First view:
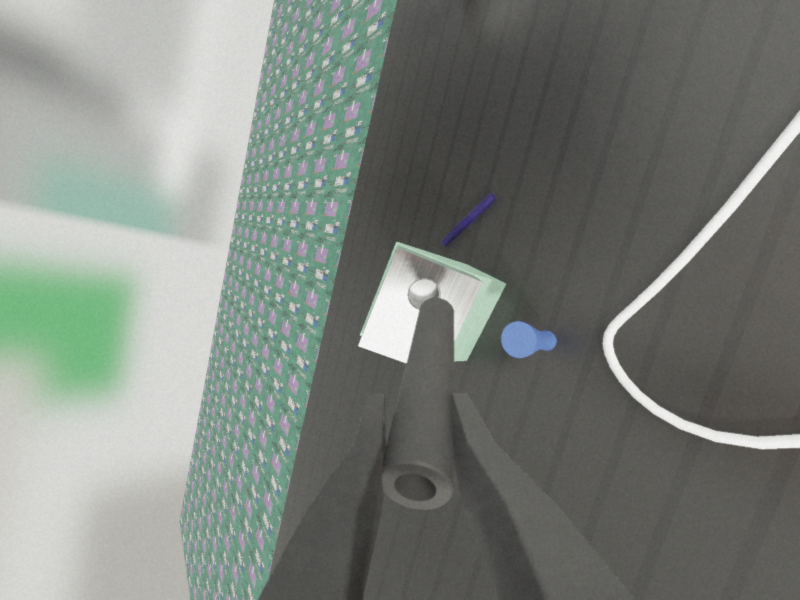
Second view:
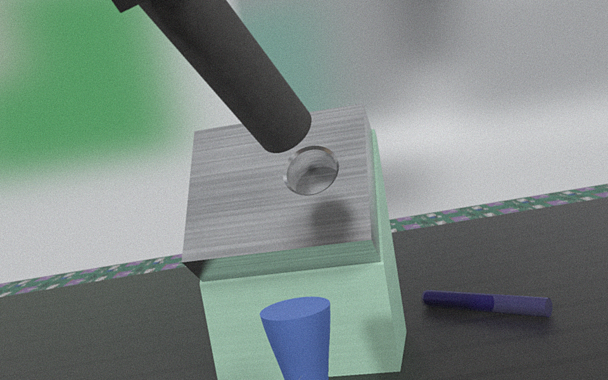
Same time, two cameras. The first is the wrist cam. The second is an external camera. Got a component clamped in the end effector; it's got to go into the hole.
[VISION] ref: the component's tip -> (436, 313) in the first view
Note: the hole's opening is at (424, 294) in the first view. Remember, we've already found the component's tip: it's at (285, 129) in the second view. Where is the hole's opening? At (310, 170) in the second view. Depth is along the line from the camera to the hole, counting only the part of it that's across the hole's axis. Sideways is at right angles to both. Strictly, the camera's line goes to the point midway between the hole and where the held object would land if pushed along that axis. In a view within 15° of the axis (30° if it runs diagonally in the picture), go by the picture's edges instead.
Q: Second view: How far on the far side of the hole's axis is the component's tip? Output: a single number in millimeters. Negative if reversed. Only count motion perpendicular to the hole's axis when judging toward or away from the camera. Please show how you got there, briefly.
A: The second view: leading end at (285, 129), hole at (310, 170)
The first view: leading end at (436, 313), hole at (424, 294)
Let g be the gap along the axis, d the offset away from the second view's camera, and s the offset to the right in the second view
s ≈ -1.4 mm
In the second view it looks 15.7 mm out along the axis: 0.57 g + 0.82 d = 15.7
In the first view it looks 3.1 mm across the axis (right is positive): -0.95 d + 0.32 s = 3.1
Solving: g = 32.9 mm, d = -3.7 mm
Answer: -3.7
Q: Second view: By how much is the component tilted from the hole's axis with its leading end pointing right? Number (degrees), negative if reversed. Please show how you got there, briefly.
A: Leading end at (285, 129)
50 mm back along its center line: (198, 21)
If it were straight, that would be at (232, 24)
The difference has a component of 29.3 px left
At about 3.68 px/mm, that's 29.3 / 3.68 = 8.0 mm
Its back end leans asin(8.0 / 50) = 9° that way, so its leading end points right
Answer: 9
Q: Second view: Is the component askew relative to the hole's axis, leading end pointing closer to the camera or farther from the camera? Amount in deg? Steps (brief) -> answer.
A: If it were straight, the component would be seen about 39° from end-on
It's seen about 50° from end-on
Its back end leans 50 - 39 = 11° farther from the camera, so its leading end points closer to the camera
Answer: closer, 11 degrees
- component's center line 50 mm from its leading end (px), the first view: (429, 374)
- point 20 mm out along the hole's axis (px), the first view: (427, 304)
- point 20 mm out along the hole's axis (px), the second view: (296, 140)
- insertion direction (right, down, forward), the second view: [0.26, 0.48, 0.84]
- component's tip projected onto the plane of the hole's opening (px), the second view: (311, 179)
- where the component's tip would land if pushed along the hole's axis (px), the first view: (429, 296)
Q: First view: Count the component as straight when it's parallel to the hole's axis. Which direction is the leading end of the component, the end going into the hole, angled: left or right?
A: right
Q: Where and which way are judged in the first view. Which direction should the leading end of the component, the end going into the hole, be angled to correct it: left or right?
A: left
